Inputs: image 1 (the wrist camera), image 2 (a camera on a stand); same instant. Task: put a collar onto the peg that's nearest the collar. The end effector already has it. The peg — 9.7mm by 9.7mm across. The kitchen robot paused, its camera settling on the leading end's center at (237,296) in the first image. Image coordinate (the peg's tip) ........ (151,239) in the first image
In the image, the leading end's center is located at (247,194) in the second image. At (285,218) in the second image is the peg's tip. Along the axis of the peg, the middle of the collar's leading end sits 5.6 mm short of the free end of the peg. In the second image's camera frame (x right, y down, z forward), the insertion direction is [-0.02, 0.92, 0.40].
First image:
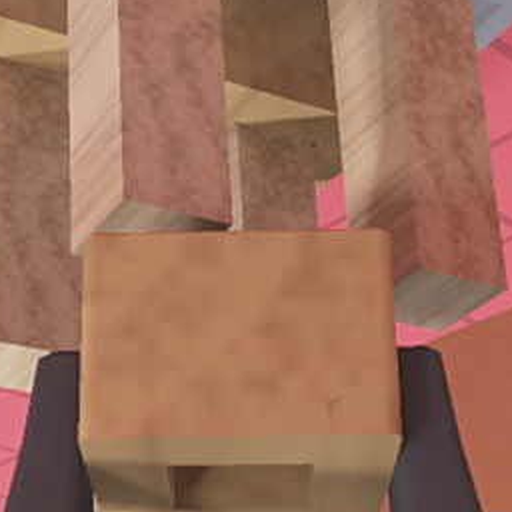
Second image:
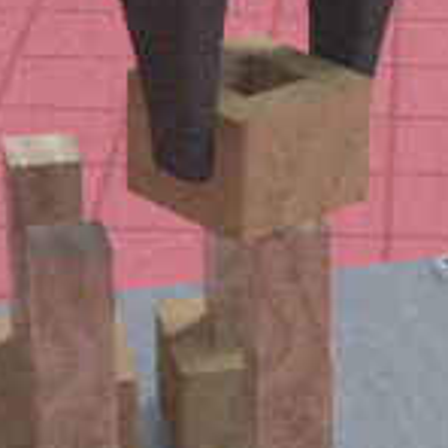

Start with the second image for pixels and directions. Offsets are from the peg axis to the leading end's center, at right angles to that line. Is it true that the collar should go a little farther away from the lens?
Yes
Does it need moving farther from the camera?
Yes.
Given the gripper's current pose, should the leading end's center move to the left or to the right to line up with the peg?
Right
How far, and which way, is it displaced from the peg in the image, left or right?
5 mm left
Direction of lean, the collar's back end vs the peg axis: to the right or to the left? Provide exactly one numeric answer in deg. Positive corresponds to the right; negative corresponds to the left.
+1.4
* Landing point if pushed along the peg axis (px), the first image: (234,235)
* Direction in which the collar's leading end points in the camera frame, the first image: [-0.01, -0.94, 0.34]
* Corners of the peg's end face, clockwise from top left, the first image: (123,198), (233,224), (176,276), (71,253)
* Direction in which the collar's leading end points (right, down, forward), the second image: [-0.04, 0.93, 0.37]
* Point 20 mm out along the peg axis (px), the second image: (286,75)
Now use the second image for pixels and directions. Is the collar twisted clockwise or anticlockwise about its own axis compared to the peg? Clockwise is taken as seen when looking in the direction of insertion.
Anticlockwise
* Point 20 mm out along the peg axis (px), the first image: (159,470)
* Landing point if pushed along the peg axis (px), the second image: (247,233)
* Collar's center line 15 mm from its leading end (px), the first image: (240,473)
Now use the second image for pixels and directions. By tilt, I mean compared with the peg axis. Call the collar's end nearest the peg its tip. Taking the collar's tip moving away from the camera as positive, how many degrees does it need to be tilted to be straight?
1.8°
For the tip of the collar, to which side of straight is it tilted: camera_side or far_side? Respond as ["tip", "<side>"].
["tip", "camera_side"]
